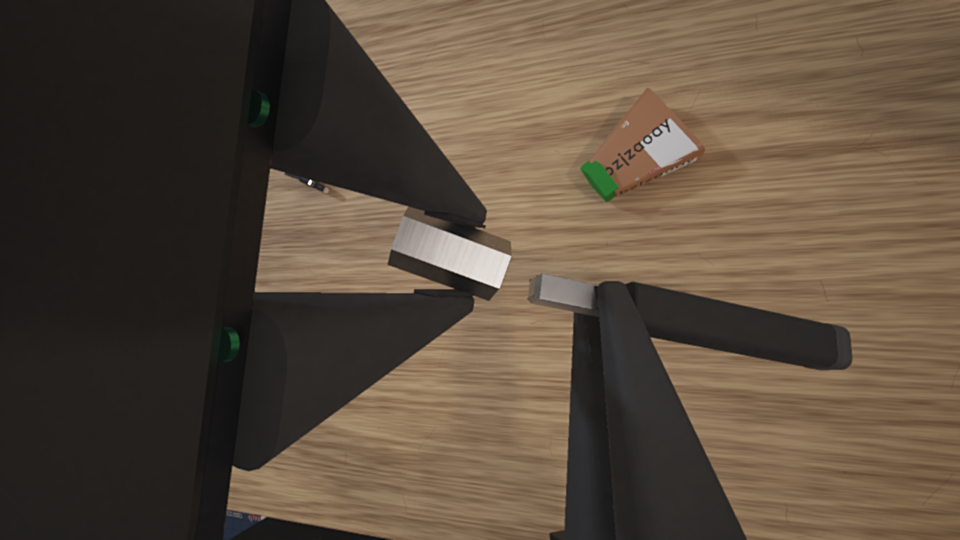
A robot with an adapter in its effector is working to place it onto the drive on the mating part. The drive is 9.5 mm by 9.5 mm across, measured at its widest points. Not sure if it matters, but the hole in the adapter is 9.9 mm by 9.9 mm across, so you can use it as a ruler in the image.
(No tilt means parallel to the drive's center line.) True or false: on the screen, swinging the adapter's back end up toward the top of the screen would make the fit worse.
True
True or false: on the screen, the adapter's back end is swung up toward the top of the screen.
True
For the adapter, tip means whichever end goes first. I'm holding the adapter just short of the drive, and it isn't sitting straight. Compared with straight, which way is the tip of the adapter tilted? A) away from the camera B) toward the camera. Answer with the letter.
B
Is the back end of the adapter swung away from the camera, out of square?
Yes
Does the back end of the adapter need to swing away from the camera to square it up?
No
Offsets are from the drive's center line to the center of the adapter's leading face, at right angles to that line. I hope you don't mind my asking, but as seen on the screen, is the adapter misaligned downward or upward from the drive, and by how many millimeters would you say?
Upward, 3.3 mm
